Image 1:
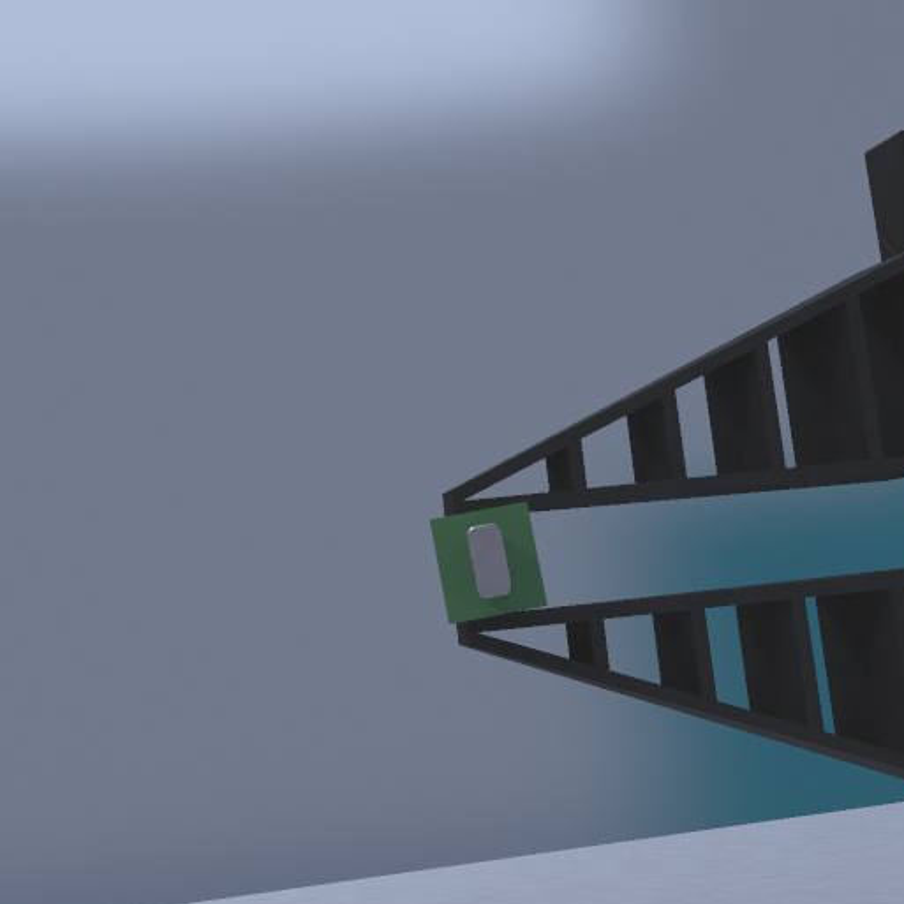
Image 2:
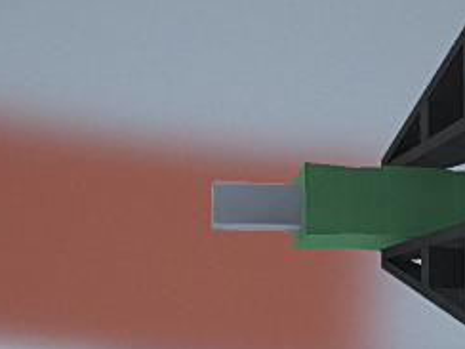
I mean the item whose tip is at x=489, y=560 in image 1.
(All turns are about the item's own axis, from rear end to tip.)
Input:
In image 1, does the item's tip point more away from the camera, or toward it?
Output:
Toward

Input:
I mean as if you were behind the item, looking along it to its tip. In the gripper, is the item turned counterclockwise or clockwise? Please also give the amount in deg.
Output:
Clockwise, 5°
